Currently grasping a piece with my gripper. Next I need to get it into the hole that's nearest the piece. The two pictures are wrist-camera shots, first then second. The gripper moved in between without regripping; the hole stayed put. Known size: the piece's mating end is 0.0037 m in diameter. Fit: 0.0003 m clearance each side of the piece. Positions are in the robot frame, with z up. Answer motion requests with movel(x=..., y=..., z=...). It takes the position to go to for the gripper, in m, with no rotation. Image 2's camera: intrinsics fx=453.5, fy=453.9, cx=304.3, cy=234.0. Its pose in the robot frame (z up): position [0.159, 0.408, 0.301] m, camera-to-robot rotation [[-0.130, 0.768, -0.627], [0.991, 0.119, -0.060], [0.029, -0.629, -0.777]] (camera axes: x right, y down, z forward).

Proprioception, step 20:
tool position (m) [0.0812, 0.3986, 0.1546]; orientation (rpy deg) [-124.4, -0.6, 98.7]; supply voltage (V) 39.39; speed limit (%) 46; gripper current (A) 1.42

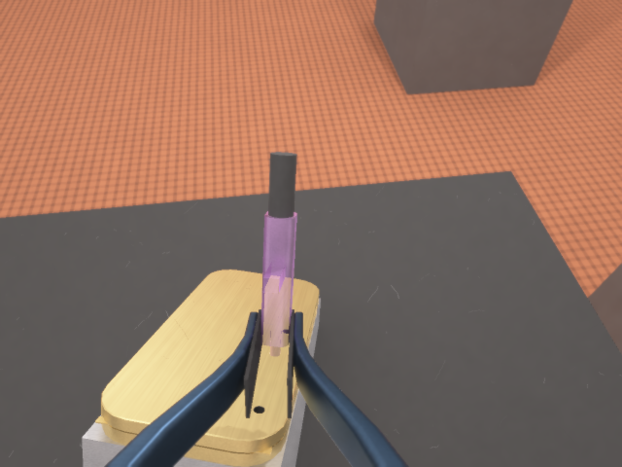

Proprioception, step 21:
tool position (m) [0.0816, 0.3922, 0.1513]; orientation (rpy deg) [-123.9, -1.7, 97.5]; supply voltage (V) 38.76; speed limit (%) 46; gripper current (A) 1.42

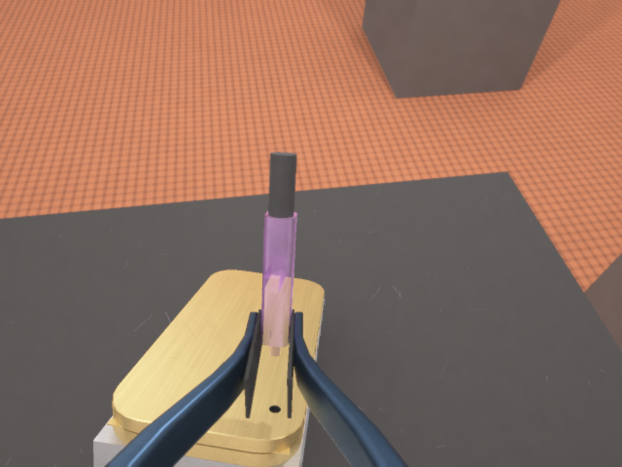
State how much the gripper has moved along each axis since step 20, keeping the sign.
[0.0004, -0.0064, -0.0033]
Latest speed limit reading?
46%
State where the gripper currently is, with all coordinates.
[0.0816, 0.3922, 0.1513]
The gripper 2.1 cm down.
movel(x=0.0816, y=0.3922, z=0.1303)
